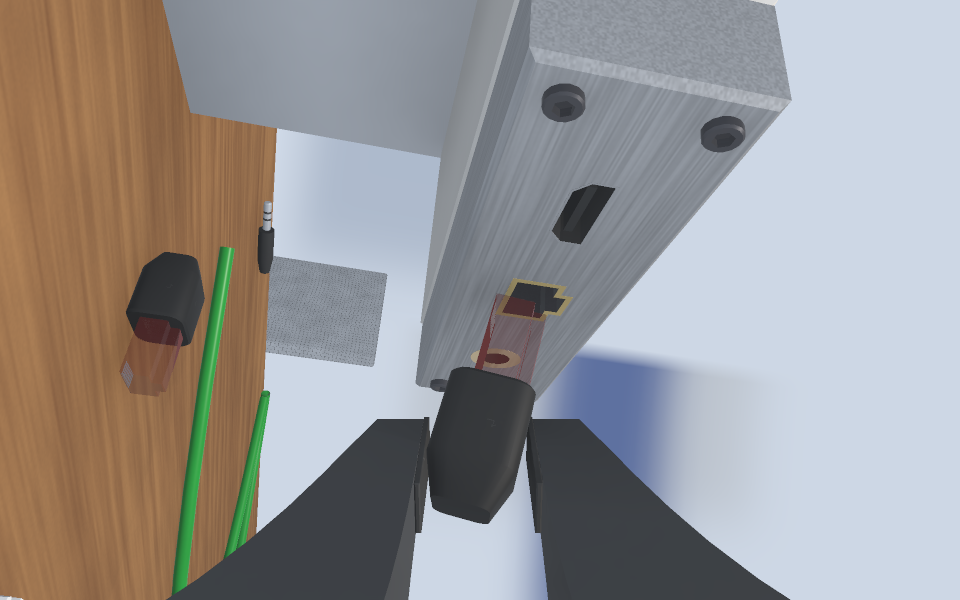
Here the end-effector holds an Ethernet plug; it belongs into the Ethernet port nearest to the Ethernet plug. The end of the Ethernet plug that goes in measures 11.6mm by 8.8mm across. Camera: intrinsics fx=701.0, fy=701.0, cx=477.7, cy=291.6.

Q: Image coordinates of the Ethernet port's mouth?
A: (529, 300)
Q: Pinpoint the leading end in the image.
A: (514, 313)
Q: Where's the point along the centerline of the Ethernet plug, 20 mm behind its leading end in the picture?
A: (485, 420)
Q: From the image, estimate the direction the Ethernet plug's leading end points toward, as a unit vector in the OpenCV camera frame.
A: [0.26, -0.83, 0.49]
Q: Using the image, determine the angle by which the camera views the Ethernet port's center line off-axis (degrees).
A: 63
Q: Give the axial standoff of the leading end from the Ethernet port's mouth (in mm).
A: 3
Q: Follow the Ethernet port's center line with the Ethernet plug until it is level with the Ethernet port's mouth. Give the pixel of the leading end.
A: (515, 297)
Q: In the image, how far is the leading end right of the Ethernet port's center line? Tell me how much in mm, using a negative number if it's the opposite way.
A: -2
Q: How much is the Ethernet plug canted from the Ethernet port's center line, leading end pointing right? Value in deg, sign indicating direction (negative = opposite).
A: 11
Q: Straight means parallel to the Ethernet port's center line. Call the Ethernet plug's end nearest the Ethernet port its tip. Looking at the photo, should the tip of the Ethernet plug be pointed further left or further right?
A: It should be pointed further left.
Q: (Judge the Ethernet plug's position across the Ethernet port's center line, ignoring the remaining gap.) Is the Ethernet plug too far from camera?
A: No
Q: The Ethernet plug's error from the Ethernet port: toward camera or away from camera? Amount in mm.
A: Toward camera, 1 mm.
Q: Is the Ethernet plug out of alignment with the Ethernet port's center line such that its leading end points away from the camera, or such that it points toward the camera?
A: away
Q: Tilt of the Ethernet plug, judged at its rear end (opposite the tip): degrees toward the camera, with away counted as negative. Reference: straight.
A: 3°
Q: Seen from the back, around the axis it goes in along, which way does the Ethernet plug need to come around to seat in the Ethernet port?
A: Clockwise
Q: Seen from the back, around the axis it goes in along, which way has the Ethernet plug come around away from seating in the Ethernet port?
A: Counterclockwise
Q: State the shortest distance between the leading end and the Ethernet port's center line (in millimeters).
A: 3
